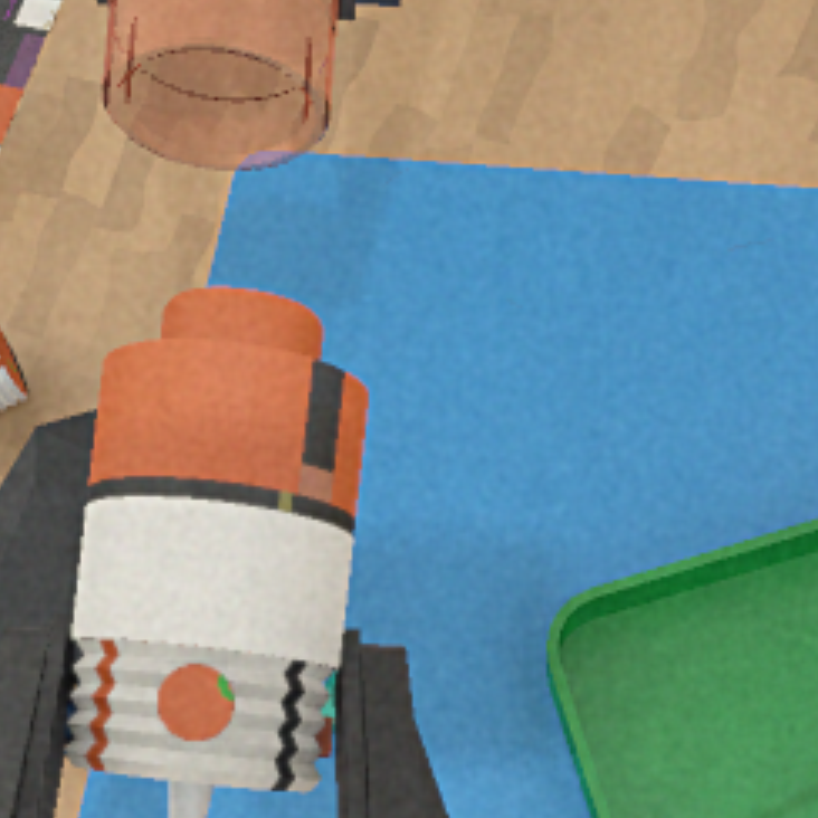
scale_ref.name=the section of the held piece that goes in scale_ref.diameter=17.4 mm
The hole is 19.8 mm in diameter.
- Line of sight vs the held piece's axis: 72°
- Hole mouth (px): x=216, y=112
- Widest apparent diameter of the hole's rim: 184 px
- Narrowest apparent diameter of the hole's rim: 103 px

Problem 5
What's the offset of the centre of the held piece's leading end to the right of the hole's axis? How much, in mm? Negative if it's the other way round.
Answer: 4.6

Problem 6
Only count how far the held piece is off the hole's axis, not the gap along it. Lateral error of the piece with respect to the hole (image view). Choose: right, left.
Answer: Right
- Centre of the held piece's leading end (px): x=244, y=315
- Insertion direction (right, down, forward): [0.07, -0.99, 0.09]

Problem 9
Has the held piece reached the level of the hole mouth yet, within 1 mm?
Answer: No

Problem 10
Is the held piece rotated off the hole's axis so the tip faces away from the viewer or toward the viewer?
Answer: Toward
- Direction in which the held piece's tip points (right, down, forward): [0.11, -0.99, 0.02]

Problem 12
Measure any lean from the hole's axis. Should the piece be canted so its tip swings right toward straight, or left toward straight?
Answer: Left

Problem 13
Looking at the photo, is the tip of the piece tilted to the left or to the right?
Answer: To the right.
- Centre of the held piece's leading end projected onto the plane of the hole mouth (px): x=258, y=124
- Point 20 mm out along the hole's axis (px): x=202, y=291
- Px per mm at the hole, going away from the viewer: 5.2

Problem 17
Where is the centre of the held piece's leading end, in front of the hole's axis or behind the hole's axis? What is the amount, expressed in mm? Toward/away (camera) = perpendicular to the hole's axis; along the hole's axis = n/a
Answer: Behind, 1.3 mm

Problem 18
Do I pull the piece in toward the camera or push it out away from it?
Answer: Pull it in toward the camera, 1.3 mm.
